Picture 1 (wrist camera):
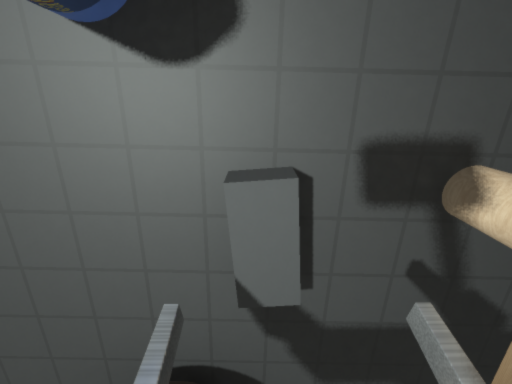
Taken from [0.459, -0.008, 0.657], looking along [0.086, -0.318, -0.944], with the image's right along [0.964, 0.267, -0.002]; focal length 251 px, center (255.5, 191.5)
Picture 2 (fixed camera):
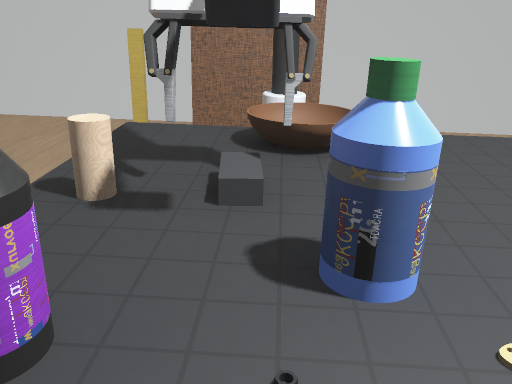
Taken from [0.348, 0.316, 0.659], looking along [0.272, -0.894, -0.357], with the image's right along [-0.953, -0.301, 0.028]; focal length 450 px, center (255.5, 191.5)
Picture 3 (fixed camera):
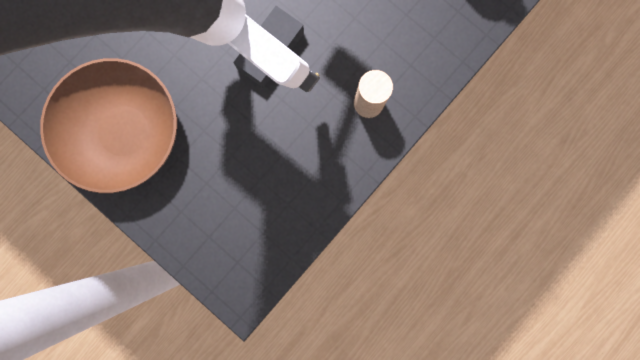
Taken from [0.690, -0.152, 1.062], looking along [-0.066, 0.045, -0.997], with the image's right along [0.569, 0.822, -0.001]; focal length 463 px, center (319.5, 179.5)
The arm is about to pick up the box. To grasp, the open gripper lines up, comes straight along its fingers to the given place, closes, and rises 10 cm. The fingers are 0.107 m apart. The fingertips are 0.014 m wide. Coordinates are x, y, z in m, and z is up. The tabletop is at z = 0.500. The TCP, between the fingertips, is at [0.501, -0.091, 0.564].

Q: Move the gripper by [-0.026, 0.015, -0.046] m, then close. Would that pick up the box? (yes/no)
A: yes

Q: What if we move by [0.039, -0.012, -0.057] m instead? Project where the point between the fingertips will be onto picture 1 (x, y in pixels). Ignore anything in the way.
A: [330, 273]

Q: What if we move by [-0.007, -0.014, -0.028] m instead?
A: [269, 290]
